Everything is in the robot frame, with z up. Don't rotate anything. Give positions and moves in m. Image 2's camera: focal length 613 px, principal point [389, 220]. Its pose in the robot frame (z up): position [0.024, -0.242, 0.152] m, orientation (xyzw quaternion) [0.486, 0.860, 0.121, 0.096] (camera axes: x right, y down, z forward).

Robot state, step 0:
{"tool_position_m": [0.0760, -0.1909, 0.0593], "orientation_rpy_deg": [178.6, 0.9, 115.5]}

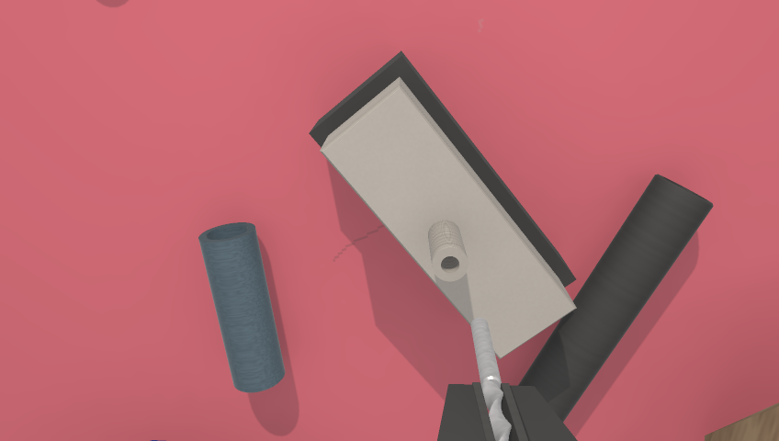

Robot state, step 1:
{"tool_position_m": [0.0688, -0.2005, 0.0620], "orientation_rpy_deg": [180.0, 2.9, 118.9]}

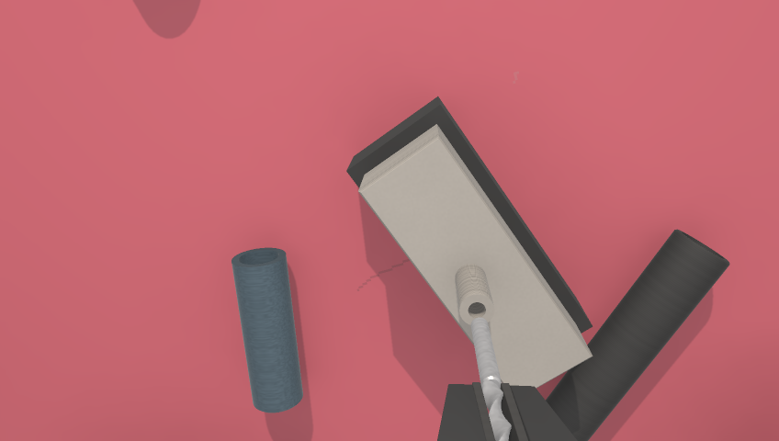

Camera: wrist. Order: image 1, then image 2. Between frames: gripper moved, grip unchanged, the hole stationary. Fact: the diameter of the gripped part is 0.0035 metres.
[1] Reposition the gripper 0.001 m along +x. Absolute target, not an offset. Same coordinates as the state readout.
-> [0.0698, -0.2005, 0.0620]

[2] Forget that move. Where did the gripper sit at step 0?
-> [0.0760, -0.1909, 0.0593]

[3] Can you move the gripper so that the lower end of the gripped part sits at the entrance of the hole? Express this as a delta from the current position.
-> [-0.0001, 0.0001, -0.0063]

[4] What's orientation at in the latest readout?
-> [180.0, 2.9, 118.9]
